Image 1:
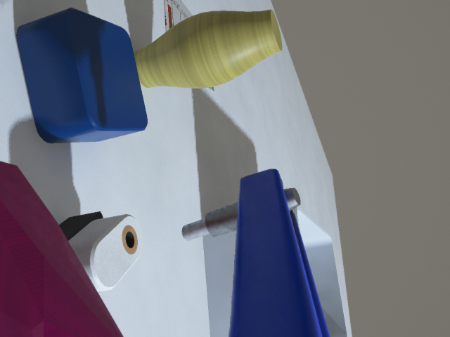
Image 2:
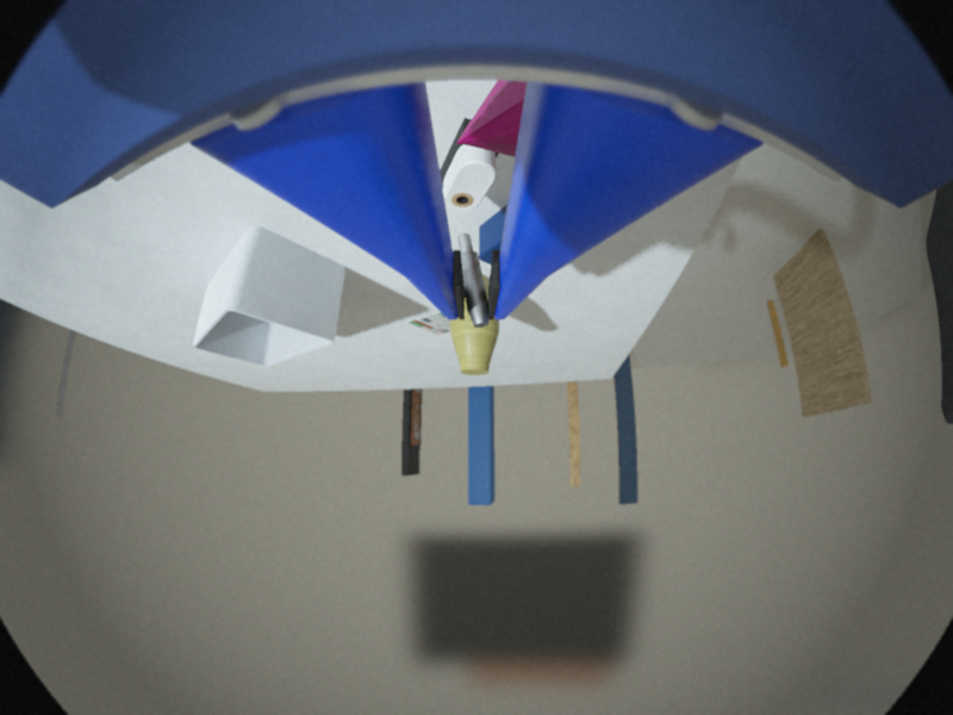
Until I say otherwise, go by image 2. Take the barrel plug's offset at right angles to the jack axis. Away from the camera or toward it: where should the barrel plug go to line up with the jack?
Away from it
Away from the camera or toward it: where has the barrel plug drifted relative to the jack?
Toward it
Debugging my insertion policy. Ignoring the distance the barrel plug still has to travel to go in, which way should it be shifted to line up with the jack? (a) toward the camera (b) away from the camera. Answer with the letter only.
b
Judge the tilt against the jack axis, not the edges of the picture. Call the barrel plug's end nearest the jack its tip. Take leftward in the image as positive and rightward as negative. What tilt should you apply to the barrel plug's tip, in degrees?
-10°
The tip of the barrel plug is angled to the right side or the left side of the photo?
It is angled to the left side.
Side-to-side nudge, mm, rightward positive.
-0.9 mm
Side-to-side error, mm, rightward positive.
0.9 mm
